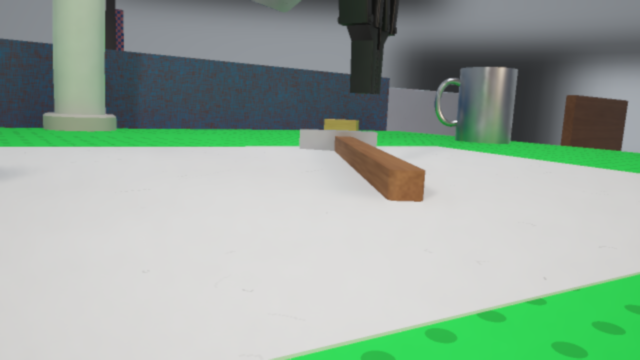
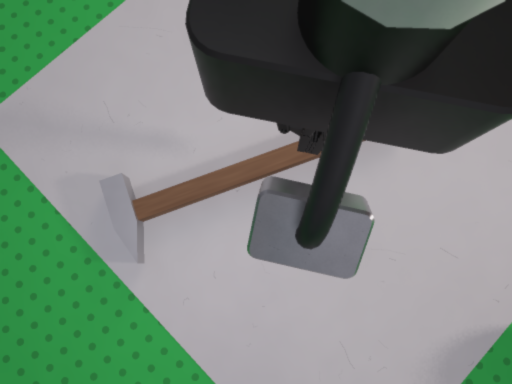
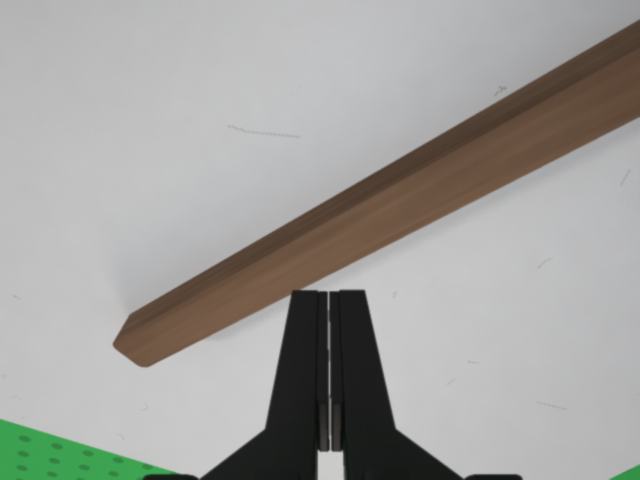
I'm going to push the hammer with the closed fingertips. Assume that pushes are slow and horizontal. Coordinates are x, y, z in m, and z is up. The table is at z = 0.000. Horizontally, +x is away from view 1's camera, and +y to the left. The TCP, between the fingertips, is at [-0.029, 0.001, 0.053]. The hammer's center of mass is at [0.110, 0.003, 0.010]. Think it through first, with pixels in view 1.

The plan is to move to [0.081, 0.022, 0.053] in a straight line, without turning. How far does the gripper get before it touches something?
Path of the gripper's tip: [365, 93] to [330, 96]
Height above the table: 0.053 m to 0.053 m
Nothing is in the way.
Answer: All the way
